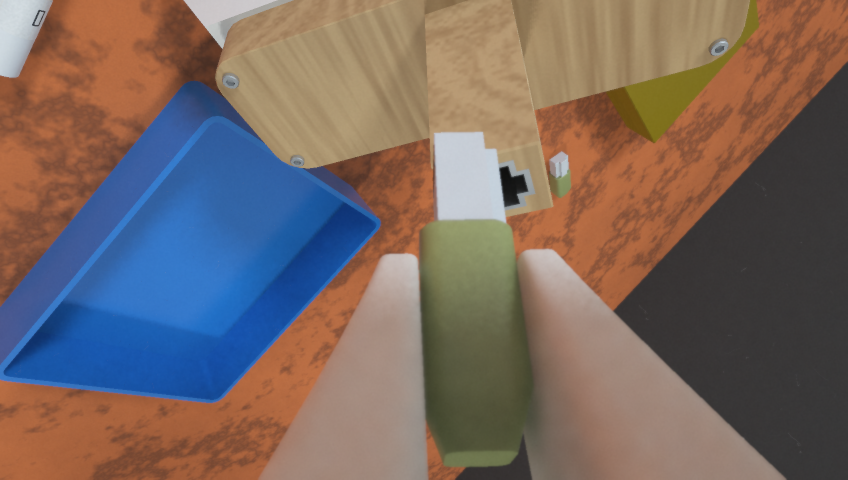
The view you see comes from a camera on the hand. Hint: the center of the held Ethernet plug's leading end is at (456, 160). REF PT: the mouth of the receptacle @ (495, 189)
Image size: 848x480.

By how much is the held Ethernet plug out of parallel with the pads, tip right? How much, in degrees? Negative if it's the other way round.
1
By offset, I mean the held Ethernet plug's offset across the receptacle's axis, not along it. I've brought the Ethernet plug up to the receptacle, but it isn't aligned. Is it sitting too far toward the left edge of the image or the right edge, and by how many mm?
The left edge, 6.0 mm
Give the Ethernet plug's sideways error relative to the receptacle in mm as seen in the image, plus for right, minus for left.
-6.0 mm
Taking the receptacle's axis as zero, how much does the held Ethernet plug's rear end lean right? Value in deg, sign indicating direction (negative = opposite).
0
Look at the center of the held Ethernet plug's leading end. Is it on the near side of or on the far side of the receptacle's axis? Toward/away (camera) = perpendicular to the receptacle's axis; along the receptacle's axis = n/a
Near side
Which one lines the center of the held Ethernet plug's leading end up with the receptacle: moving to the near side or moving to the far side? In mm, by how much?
21.5 mm to the far side
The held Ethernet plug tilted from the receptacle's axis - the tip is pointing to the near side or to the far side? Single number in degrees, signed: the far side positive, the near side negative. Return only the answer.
0
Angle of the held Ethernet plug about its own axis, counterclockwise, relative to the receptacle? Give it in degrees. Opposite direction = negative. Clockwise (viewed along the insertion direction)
-19
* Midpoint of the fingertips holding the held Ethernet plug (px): (465, 300)
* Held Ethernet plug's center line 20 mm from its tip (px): (465, 281)
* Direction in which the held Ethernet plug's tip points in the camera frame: [-0.02, -0.84, 0.54]
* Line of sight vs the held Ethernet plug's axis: 48°
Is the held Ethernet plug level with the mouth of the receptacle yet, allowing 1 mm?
No
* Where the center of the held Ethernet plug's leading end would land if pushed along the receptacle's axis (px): (452, 109)
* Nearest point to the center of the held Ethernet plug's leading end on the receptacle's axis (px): (501, 235)
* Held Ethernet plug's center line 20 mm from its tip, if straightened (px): (465, 281)
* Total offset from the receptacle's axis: 22.3 mm
